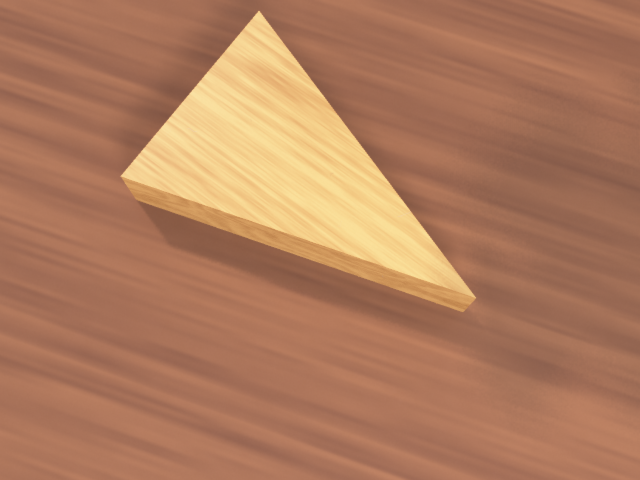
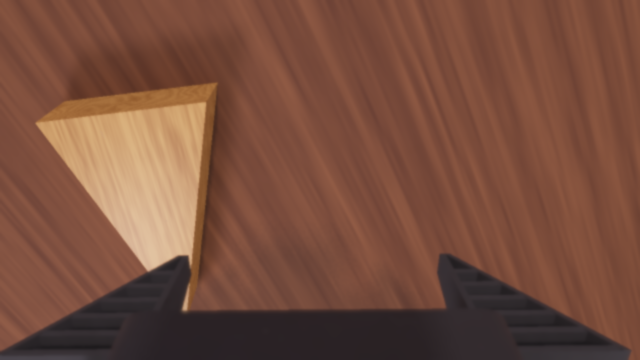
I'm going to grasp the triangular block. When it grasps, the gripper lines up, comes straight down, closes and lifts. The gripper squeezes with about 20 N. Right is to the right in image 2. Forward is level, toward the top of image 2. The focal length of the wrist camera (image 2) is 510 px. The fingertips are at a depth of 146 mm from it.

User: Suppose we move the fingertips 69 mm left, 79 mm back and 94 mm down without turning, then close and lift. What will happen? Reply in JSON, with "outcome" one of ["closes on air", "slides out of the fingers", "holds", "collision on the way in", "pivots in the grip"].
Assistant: {"outcome": "holds"}

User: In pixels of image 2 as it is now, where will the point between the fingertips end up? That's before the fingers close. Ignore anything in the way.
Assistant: (183, 278)
